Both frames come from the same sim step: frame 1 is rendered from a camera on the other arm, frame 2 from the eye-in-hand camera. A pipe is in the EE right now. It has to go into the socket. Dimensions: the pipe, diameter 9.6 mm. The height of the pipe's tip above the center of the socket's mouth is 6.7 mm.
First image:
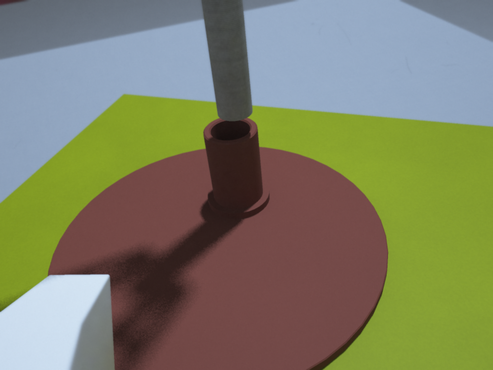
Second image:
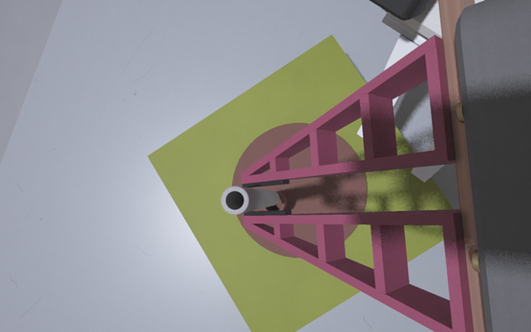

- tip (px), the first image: (235, 112)
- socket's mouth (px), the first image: (230, 128)
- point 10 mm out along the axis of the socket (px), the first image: (226, 97)
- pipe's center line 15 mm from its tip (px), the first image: (229, 60)
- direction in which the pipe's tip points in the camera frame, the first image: [0.09, 0.78, 0.61]
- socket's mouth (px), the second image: (272, 203)
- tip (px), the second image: (271, 198)
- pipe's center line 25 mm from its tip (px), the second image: (267, 198)
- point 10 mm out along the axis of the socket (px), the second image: (271, 203)
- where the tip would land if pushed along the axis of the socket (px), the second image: (272, 198)
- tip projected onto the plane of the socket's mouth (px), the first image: (237, 133)
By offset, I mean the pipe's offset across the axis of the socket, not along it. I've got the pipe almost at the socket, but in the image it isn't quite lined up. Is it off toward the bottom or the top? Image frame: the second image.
top
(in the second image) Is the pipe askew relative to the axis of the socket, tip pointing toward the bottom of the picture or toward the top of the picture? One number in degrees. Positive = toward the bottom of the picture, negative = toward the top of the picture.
0
